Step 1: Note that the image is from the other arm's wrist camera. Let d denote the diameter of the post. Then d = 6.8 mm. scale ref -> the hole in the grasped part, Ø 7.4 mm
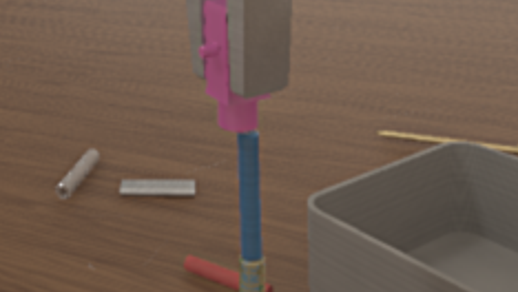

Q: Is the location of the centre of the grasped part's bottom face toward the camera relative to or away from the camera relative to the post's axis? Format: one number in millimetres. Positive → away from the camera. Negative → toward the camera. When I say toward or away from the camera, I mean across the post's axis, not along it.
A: -2.1
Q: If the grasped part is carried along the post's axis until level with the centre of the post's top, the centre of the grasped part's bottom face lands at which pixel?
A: x=238, y=133
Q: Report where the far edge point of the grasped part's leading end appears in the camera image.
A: x=238, y=117
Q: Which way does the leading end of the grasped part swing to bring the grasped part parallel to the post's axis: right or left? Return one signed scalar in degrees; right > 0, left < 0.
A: 1
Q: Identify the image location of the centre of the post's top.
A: x=247, y=131
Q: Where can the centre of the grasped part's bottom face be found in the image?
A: x=238, y=125
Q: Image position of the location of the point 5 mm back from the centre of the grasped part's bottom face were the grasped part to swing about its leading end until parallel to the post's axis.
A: x=237, y=109
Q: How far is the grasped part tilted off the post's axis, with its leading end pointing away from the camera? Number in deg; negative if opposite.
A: 0
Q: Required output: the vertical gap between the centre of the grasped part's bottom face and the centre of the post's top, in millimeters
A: 2.9 mm
